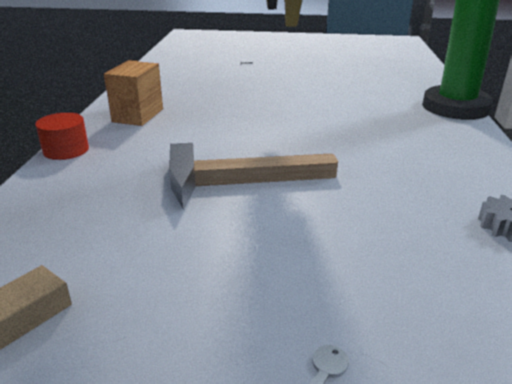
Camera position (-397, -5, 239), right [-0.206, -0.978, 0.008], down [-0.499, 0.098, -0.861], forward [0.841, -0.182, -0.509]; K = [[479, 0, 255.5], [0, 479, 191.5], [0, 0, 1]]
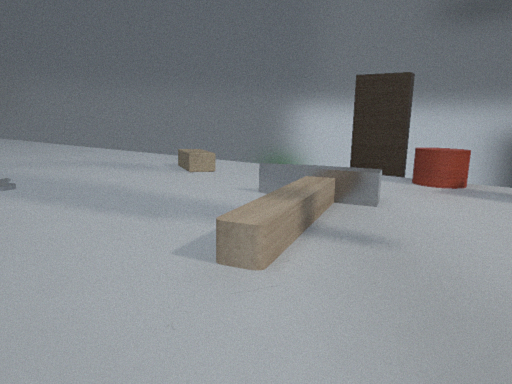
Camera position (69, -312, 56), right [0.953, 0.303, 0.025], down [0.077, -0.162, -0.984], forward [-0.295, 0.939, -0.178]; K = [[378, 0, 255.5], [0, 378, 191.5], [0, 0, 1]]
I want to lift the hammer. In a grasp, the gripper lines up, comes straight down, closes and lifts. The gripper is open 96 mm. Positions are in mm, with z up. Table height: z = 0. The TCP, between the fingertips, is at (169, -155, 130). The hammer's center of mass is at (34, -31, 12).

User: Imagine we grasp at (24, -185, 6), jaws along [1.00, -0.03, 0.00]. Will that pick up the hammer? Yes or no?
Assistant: No
